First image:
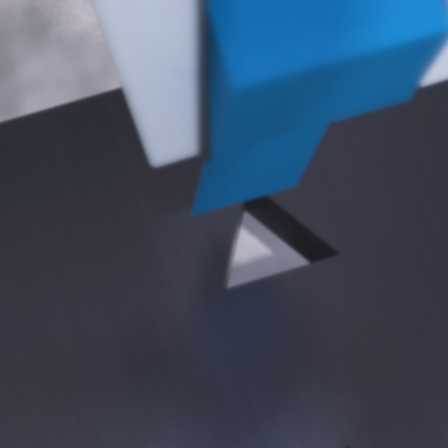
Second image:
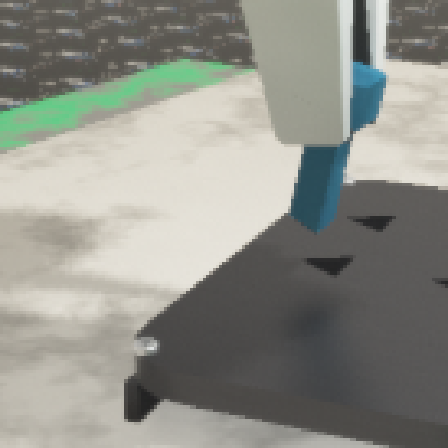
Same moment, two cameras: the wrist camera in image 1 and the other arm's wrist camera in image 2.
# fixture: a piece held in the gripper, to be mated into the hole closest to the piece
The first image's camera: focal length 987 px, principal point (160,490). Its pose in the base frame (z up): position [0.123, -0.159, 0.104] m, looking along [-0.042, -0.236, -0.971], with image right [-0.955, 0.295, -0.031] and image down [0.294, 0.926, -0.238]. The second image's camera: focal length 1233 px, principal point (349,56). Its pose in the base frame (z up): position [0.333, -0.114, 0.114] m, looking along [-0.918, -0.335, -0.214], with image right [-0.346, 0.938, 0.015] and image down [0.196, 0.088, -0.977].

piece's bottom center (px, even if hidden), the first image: (233,173)
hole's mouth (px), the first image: (270,240)
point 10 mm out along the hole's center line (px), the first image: (278,187)
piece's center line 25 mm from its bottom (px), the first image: (282,30)
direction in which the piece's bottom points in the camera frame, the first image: [-0.06, 0.06, 1.00]
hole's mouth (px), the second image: (330,264)
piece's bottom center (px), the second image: (312,224)
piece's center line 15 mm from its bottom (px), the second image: (327,158)
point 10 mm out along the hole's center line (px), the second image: (330,220)
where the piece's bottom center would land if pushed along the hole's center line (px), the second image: (312,267)
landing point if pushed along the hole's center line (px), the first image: (229,226)

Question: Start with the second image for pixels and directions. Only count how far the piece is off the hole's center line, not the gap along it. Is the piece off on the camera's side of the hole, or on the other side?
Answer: the camera's side

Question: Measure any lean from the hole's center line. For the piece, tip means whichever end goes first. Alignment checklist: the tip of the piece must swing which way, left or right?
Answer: right

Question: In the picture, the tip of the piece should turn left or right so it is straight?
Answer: right

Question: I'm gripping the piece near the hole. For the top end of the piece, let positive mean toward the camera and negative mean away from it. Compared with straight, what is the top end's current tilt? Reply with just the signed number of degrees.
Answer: 3

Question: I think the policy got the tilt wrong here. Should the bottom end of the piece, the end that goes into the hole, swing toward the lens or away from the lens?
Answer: toward
